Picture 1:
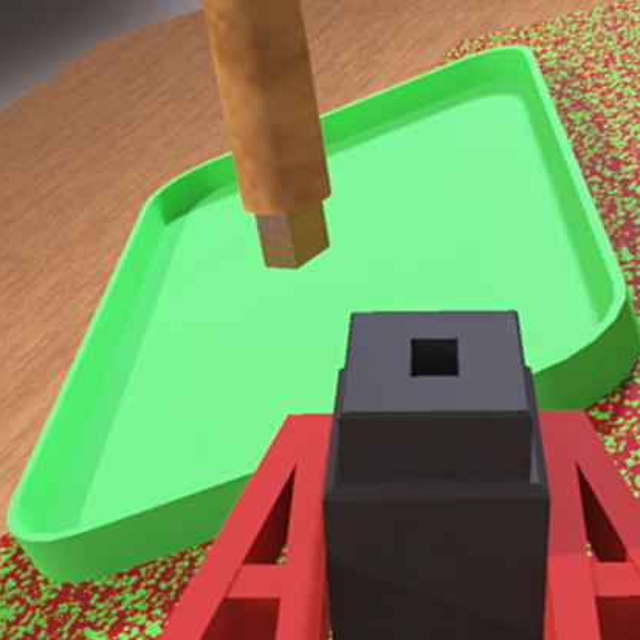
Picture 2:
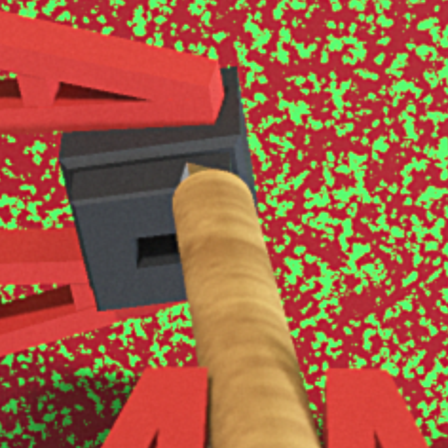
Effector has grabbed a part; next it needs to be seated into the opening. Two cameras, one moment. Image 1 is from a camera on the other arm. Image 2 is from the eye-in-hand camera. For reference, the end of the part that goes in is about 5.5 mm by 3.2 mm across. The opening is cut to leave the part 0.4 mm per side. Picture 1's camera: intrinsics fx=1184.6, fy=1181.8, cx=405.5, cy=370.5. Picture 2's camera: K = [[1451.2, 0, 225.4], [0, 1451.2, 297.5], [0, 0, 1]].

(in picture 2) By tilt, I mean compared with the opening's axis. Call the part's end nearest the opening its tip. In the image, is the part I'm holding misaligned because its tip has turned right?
No
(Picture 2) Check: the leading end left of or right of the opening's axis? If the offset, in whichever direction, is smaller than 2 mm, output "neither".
right
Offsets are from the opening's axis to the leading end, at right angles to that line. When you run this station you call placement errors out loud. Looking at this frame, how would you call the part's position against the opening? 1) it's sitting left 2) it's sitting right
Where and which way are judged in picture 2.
2
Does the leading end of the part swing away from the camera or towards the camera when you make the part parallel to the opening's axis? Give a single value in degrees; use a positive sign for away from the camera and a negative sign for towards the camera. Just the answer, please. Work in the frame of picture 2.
-7.3
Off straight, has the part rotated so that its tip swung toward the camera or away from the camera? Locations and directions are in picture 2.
Away from the camera
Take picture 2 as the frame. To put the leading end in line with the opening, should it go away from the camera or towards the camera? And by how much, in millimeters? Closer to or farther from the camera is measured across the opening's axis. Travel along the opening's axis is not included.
away, 12.5 mm
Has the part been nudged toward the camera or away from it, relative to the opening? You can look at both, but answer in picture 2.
Toward it
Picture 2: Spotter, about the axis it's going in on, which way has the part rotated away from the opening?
Clockwise
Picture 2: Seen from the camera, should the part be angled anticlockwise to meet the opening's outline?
Yes
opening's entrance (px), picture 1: [434, 356]
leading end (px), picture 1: [298, 257]
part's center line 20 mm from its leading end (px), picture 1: [254, 17]
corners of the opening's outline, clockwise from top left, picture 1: [410, 338], [458, 338], [459, 376], [409, 376]
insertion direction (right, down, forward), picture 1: [0.02, 0.86, 0.51]
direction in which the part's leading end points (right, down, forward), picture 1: [0.13, 0.90, 0.42]
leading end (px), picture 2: [207, 182]
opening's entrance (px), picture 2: [161, 250]
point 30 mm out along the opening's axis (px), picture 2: [157, 434]
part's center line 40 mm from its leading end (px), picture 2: [255, 399]
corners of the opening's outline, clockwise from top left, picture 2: [130, 238], [187, 231], [193, 261], [136, 268]
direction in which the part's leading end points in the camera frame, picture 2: [-0.10, -0.49, 0.87]
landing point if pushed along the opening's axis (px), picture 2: [207, 151]
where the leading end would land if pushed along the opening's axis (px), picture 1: [302, 319]
